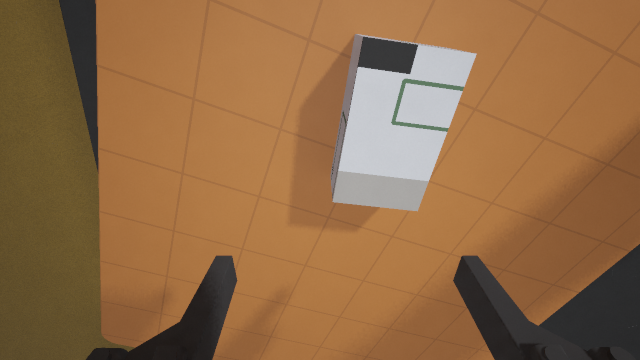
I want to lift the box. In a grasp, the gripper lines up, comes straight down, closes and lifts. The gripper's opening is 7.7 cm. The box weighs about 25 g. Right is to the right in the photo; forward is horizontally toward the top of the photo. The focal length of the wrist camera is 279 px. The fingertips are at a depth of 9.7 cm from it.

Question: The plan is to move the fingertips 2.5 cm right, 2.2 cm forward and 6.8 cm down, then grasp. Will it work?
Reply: Yes.

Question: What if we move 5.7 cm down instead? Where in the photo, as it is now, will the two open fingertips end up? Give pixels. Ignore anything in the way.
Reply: [263, 184] and [410, 184]

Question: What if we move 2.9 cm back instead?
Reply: [246, 321] and [439, 321]
